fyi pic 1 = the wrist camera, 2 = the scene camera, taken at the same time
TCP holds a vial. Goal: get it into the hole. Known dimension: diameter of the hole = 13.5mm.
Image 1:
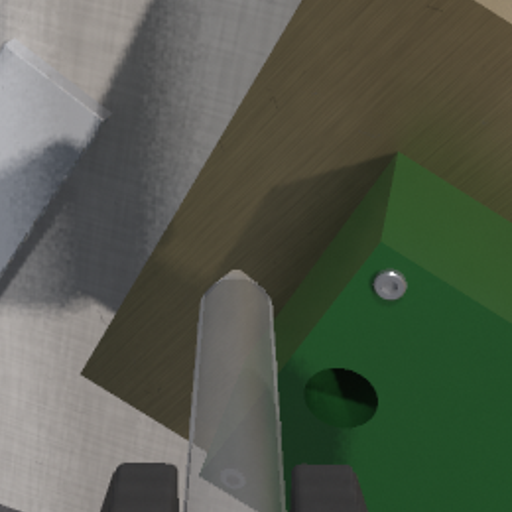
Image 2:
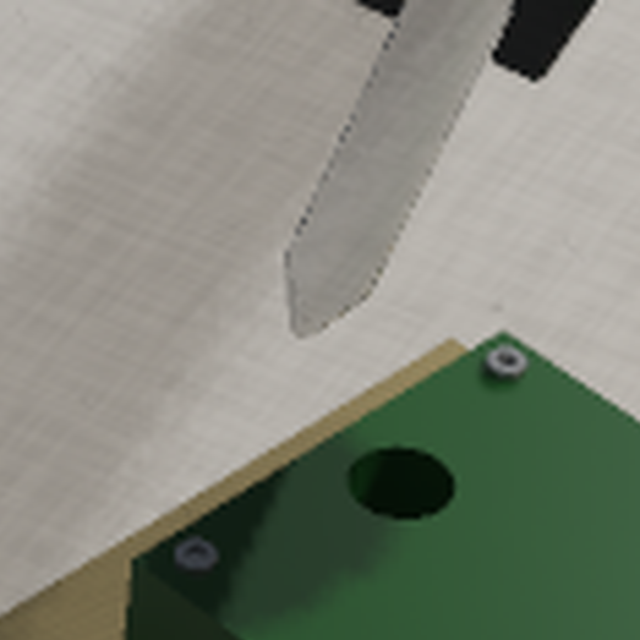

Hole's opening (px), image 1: (340, 398)
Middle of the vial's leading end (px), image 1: (236, 276)
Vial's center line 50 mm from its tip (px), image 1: (234, 487)
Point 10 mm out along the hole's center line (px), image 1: (333, 434)
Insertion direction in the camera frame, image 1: [0.24, -0.43, 0.87]
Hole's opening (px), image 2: (401, 483)
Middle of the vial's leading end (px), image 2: (301, 330)
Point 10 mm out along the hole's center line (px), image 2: (411, 422)
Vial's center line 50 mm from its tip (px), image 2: (442, 37)
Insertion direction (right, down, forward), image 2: [0.02, 0.62, 0.78]
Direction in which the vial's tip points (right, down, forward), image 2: [-0.20, 0.55, 0.81]
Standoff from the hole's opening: 1 mm
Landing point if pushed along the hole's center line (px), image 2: (300, 333)
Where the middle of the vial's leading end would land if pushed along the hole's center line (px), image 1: (237, 275)
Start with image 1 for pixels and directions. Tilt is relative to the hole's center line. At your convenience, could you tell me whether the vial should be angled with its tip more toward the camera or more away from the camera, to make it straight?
Toward
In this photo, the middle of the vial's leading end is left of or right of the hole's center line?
Left
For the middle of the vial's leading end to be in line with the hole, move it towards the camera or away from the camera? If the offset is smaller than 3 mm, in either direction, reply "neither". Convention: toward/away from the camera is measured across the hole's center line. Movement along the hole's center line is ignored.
Away
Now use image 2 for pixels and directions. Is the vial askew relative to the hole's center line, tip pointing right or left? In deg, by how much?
Left, 14 degrees
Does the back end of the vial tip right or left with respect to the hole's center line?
Right
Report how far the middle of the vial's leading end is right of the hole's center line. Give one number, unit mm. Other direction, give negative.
-15
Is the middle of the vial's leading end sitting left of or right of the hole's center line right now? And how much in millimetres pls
Left, 15 mm
